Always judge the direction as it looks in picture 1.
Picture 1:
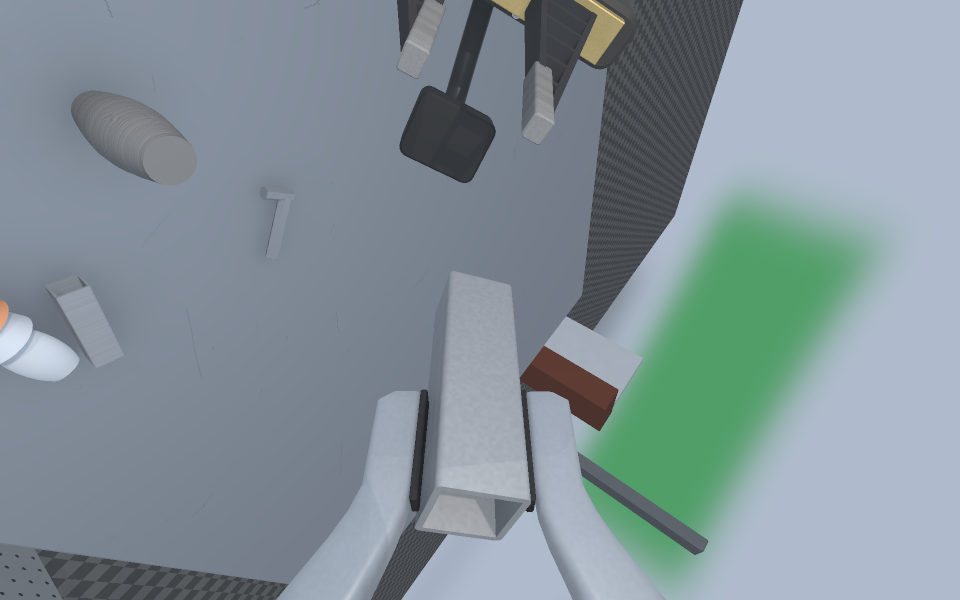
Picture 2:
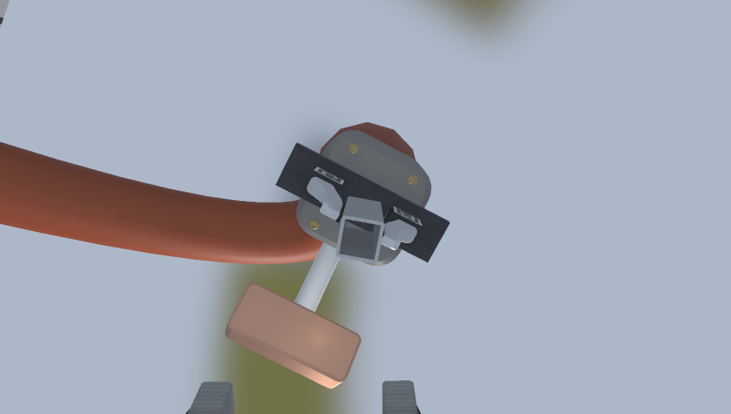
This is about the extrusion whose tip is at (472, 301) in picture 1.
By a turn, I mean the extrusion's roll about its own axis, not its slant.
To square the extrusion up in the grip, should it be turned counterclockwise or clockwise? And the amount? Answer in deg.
Counterclockwise, 17.1 deg
